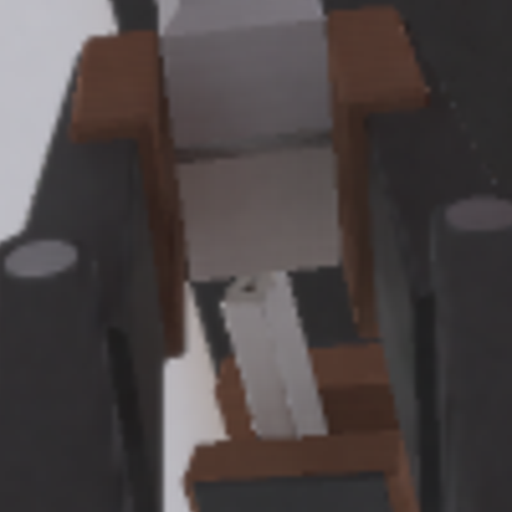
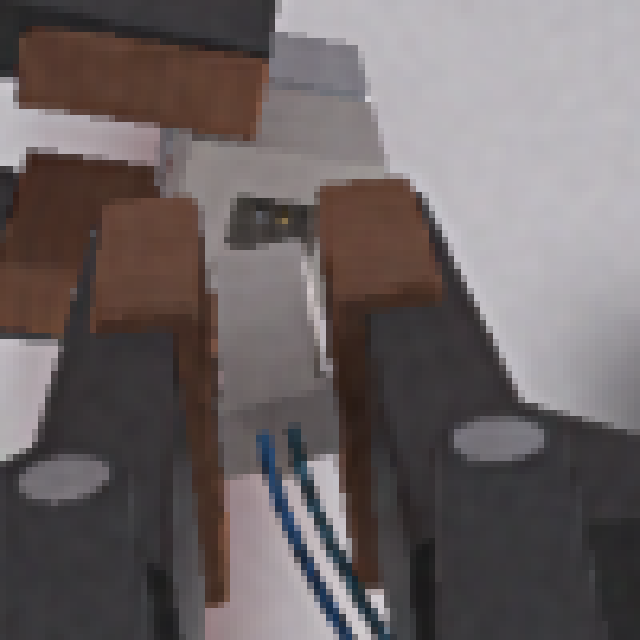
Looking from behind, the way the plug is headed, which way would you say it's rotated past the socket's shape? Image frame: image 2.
Counterclockwise.
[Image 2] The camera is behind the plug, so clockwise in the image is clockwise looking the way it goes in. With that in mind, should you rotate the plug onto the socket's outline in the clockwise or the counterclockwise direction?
Rotate it in the clockwise direction.
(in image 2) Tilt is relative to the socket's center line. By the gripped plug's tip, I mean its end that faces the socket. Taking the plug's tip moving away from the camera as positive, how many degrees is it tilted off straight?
8°
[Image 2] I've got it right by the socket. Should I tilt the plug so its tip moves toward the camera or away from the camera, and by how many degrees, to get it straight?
Tip toward the camera, 8°
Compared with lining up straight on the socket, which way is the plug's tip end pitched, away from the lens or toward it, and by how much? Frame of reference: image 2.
Away from the lens, 8°
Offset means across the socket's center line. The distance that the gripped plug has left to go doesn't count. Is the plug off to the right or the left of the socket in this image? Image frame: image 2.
The left
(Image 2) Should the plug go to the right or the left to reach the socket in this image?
The right
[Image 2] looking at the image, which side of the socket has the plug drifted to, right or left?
left
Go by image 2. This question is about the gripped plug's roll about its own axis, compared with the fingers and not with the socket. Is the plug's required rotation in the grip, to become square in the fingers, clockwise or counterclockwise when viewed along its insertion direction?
Clockwise
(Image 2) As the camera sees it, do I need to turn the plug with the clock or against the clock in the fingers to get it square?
with
